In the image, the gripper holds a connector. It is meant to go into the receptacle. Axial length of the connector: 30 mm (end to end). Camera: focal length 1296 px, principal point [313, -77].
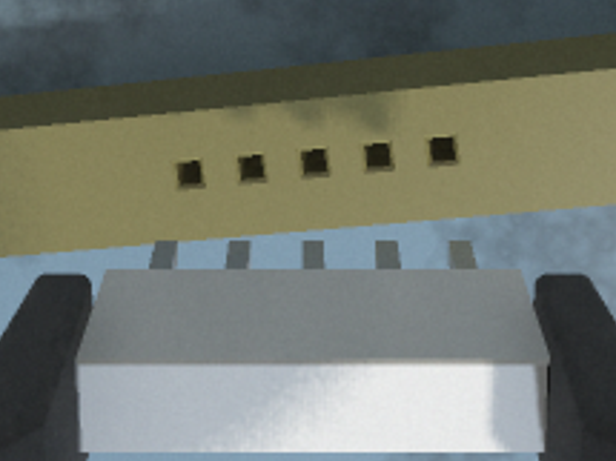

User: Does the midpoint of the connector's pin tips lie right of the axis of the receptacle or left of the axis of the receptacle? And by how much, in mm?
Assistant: 3.1 mm right

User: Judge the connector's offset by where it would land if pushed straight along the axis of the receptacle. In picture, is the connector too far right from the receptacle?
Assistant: Yes

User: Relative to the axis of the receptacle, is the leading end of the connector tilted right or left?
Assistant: Left

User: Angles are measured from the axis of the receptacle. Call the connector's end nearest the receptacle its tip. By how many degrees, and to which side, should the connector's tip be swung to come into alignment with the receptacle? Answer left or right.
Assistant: 7 degrees, right

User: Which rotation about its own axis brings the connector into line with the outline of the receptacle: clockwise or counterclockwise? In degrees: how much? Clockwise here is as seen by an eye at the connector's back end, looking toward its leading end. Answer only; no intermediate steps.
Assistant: 8° counterclockwise

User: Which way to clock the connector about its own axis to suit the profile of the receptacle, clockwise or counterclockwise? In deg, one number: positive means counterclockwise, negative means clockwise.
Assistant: 8

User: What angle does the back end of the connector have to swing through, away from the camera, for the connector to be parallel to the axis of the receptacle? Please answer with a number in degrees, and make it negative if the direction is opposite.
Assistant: -1

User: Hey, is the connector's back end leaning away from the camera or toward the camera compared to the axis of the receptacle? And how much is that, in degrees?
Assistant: 1° away

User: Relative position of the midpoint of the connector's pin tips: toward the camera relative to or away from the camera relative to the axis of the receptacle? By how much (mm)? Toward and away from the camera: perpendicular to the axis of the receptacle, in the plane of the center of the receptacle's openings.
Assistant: 2.4 mm away
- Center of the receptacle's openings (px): [313, 162]
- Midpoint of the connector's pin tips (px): [313, 250]
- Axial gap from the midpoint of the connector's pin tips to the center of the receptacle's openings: 19.5 mm
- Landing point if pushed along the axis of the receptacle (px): [331, 187]
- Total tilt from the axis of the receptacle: 7°
